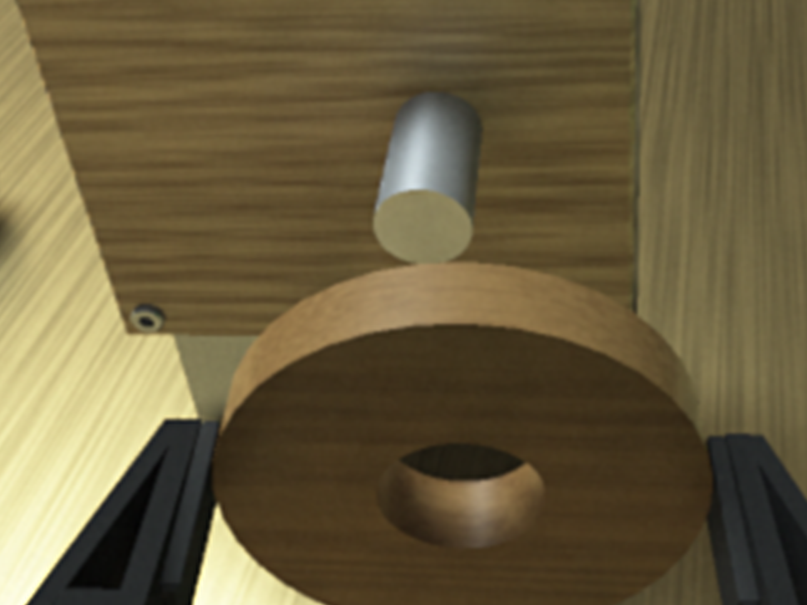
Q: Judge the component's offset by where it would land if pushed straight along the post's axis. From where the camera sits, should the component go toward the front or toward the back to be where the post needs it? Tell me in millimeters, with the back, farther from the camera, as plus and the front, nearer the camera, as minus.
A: +12.0 mm
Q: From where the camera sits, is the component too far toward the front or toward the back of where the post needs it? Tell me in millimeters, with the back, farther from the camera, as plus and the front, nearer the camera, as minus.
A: -12.0 mm
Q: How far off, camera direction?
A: 12.0 mm too close to the camera.
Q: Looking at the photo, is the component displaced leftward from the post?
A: No
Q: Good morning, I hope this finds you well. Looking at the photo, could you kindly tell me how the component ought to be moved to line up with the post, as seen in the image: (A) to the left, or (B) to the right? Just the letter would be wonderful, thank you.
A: A
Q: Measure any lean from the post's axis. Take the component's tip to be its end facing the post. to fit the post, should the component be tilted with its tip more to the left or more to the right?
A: right
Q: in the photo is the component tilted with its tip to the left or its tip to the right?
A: left
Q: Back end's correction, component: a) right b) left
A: b
